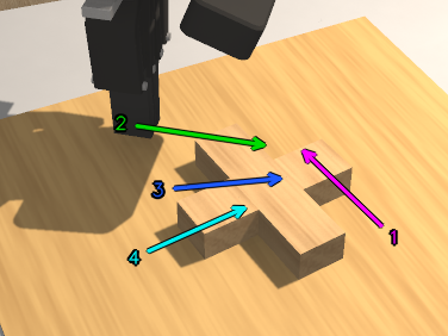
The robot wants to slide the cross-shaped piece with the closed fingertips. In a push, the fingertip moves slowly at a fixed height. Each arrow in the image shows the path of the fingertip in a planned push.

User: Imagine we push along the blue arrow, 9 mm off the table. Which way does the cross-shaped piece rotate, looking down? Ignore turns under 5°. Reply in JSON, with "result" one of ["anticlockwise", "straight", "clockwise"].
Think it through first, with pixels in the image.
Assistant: The push goes from (175, 188) to (279, 178).
In the image, it goes mostly right.
The center of mass is at (265, 196).
The push's line passes above the center of mass.
Pushing right, above the center of mass, turns it clockwise.
Answer: {"result": "clockwise"}
